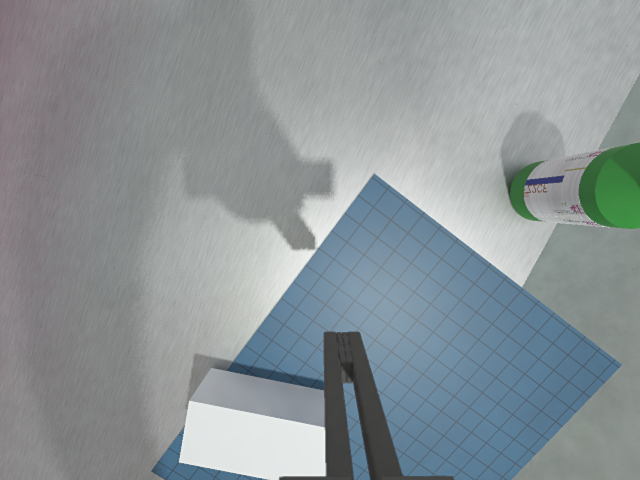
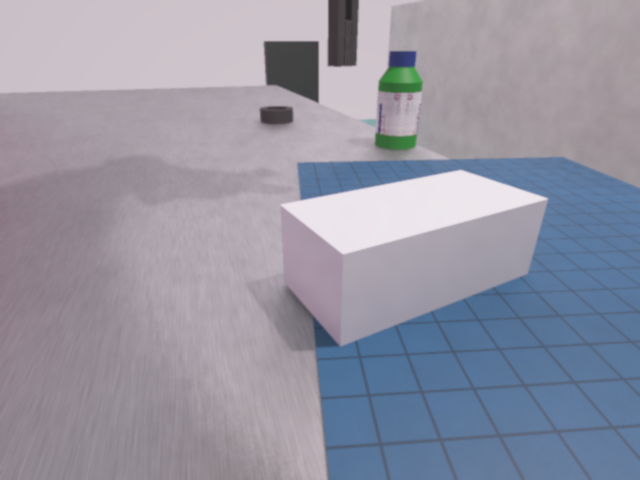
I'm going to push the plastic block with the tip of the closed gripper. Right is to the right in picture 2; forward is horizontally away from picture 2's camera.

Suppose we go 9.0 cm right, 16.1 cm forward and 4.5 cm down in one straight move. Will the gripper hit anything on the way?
Yes
